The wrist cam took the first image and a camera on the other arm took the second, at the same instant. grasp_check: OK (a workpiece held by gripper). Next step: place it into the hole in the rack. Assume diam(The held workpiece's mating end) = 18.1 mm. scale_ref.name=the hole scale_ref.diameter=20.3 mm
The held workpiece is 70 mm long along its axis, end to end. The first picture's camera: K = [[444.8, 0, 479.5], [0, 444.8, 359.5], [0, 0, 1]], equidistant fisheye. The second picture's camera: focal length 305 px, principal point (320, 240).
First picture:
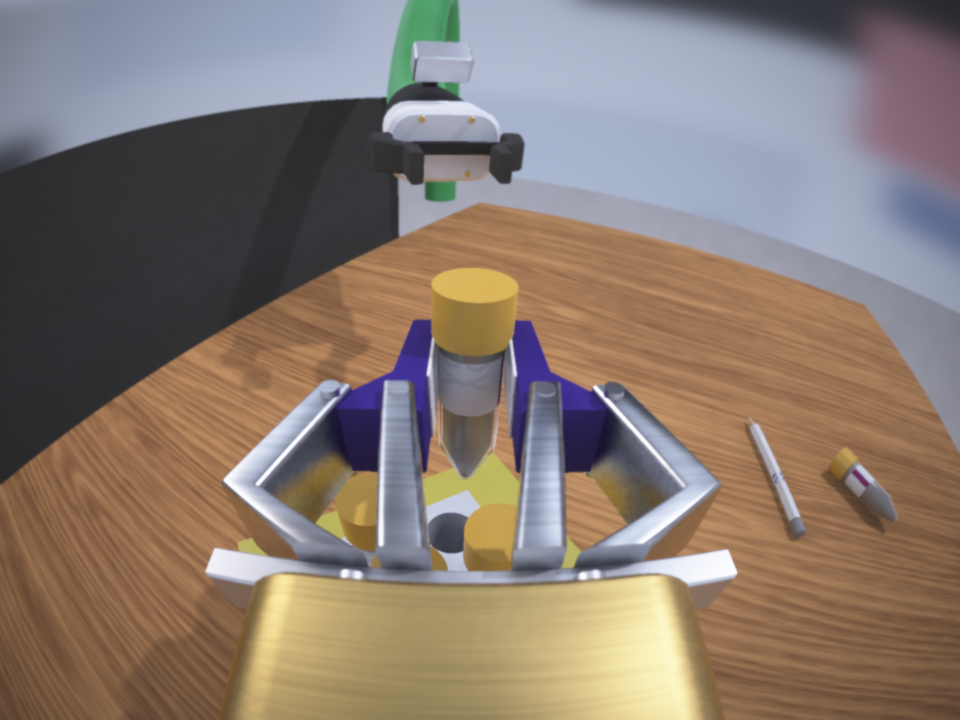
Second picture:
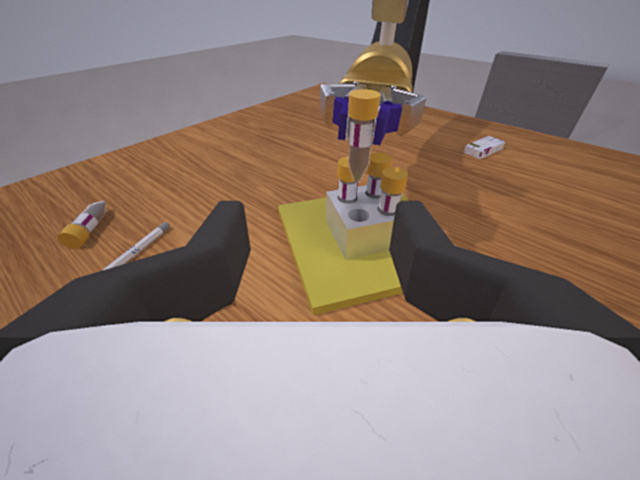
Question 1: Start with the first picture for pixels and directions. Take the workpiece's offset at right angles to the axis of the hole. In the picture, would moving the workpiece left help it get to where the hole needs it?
Yes
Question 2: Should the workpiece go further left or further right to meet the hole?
left
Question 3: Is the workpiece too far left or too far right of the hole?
right
